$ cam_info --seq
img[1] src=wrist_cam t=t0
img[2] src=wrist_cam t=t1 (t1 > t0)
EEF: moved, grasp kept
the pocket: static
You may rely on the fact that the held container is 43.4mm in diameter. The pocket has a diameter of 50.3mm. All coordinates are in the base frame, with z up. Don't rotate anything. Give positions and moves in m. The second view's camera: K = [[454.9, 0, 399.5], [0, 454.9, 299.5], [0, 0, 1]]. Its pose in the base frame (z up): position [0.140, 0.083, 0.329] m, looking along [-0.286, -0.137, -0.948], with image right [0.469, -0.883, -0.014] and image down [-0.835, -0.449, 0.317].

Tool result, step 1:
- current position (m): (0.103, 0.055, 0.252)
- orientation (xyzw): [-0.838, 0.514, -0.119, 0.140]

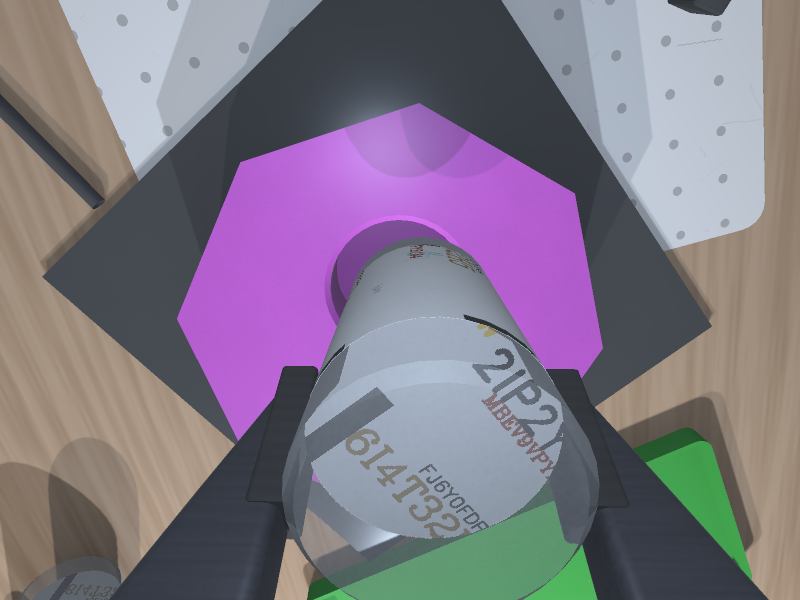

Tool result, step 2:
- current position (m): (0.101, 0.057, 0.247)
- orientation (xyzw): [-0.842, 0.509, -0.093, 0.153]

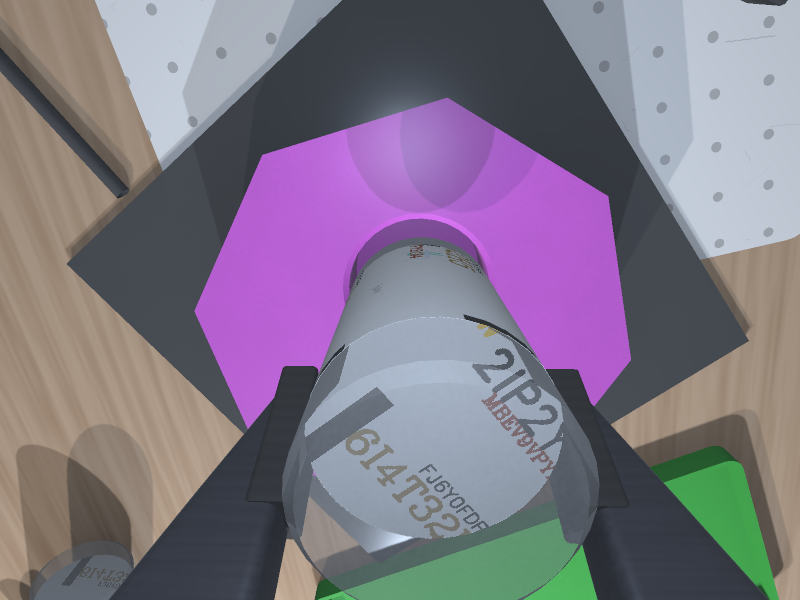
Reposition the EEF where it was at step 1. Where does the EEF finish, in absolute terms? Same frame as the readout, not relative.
(0.103, 0.055, 0.252)

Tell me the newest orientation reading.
[-0.842, 0.509, -0.093, 0.153]

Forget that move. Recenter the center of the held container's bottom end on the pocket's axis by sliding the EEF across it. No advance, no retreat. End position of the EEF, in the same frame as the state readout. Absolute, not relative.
(0.099, 0.056, 0.247)

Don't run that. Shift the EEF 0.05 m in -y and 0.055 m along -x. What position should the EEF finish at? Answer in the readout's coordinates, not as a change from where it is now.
(0.046, 0.007, 0.247)
